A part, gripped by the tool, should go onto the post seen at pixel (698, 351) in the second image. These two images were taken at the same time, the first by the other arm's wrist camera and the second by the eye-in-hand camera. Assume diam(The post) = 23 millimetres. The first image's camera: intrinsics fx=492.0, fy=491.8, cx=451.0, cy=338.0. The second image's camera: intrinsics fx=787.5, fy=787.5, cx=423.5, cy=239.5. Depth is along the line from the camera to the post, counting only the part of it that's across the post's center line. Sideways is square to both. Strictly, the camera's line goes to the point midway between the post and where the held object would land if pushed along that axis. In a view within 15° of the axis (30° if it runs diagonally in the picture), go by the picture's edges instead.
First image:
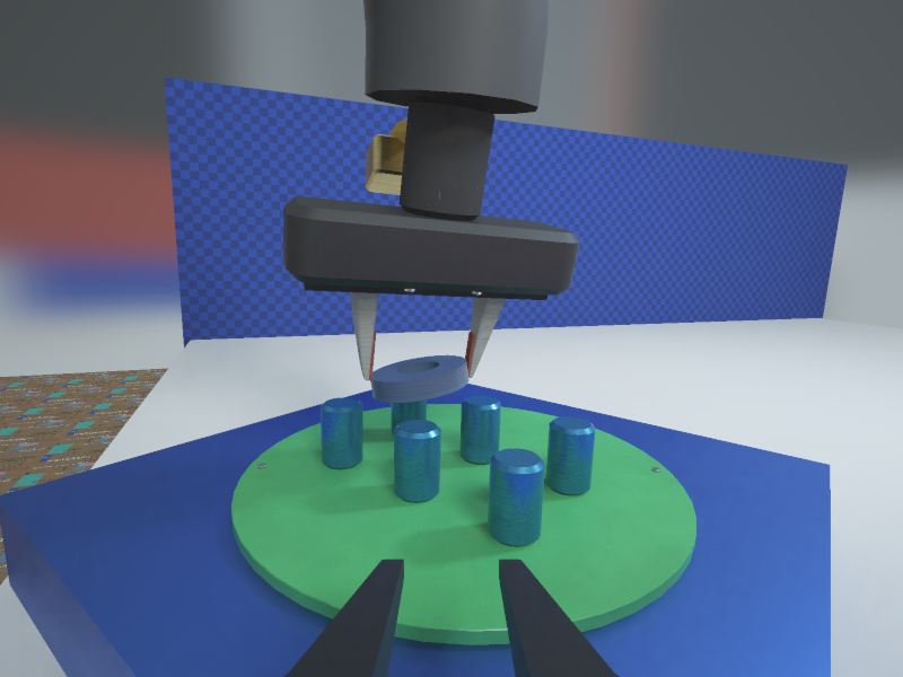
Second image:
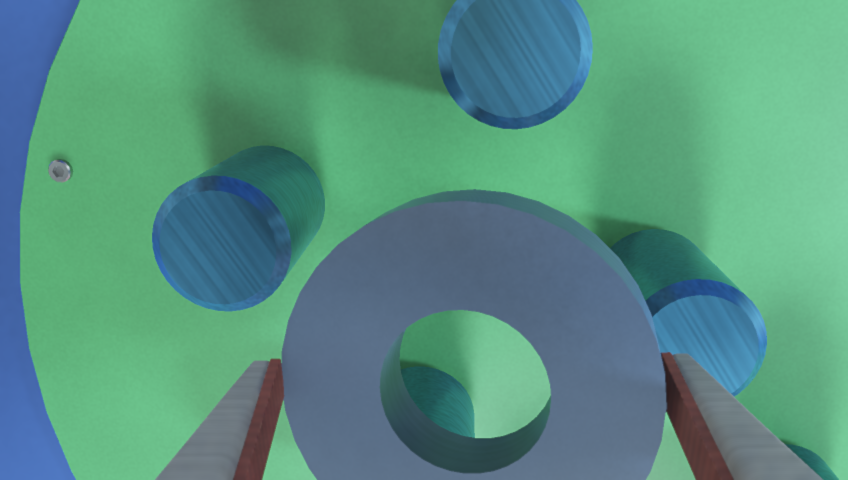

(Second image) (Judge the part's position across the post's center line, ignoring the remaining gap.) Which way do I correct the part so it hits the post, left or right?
right
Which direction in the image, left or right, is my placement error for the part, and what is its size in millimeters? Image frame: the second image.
Left, 32.7 mm
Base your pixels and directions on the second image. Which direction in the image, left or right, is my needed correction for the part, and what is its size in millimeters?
Right, 32.7 mm
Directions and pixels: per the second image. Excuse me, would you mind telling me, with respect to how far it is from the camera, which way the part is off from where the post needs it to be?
Too near the camera
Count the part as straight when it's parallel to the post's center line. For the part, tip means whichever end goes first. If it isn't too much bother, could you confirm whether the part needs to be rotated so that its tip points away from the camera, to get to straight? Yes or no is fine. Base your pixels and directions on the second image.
No
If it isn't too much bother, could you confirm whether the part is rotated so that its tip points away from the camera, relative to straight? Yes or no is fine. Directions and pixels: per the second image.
Yes
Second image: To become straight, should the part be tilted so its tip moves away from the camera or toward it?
It should be tilted so its tip moves toward the camera.
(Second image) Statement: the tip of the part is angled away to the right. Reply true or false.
true
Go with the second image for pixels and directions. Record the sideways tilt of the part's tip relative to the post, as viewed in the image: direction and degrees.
Right, 7°
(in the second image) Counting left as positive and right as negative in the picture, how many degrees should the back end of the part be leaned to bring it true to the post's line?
-7°
